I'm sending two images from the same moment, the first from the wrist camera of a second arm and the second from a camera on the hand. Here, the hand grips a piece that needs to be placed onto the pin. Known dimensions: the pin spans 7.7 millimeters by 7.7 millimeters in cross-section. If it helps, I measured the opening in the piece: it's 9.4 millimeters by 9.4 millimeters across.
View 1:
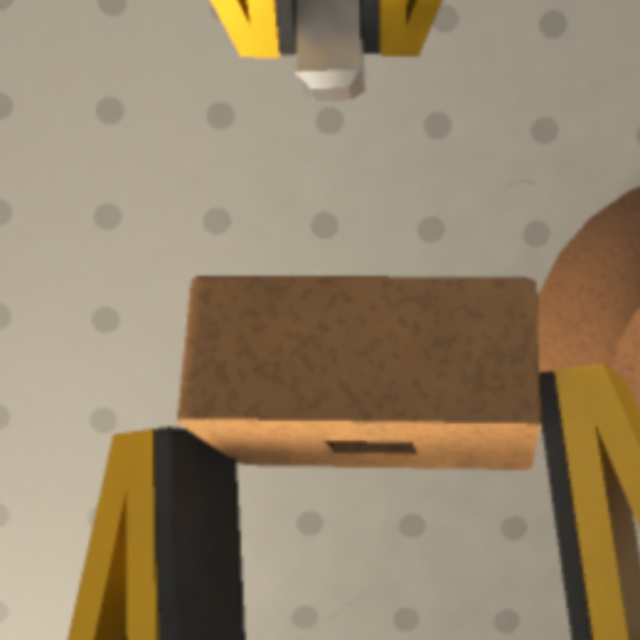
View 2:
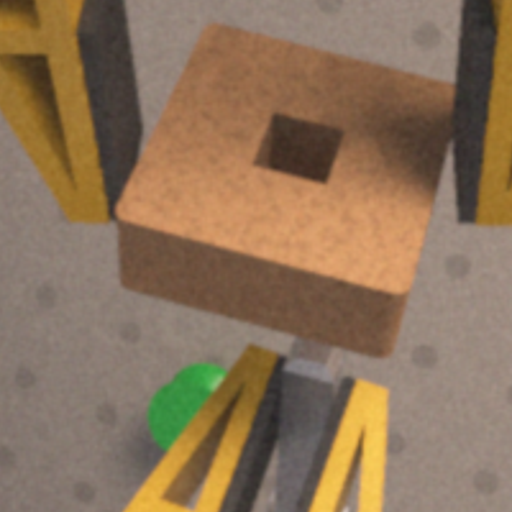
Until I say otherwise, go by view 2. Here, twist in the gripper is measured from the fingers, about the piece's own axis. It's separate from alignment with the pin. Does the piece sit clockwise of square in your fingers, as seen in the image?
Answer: Yes

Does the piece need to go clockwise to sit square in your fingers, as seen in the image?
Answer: No

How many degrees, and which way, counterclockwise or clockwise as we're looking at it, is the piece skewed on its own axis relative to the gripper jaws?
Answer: 14 degrees clockwise

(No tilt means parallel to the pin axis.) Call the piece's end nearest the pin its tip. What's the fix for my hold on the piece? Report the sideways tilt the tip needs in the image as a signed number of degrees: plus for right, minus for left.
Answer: 2°

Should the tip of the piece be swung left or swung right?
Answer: It should be swung right.

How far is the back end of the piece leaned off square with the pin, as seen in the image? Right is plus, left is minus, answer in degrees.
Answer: 2°

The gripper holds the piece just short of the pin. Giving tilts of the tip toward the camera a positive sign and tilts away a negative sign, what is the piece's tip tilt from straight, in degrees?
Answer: -4°

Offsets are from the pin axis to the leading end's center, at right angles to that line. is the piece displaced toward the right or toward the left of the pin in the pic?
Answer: toward the left

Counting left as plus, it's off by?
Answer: 4.8 mm
